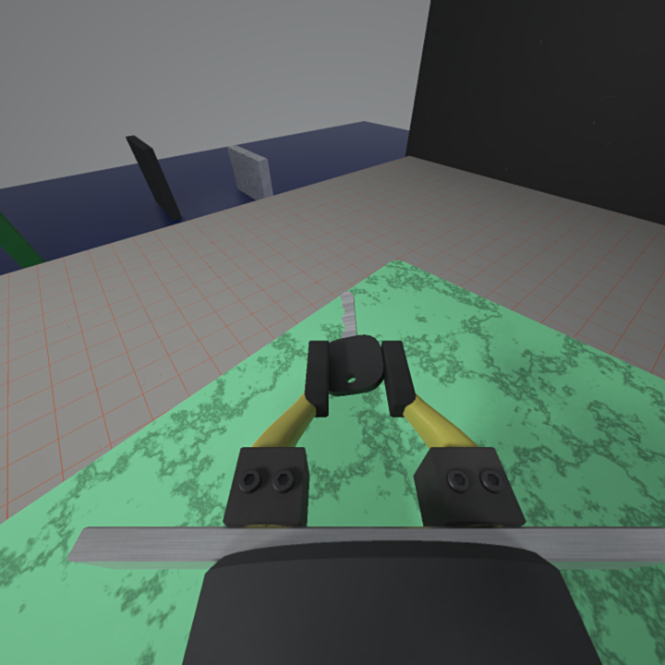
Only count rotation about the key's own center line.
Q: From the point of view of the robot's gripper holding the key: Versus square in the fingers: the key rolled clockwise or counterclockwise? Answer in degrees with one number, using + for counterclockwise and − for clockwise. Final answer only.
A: +17
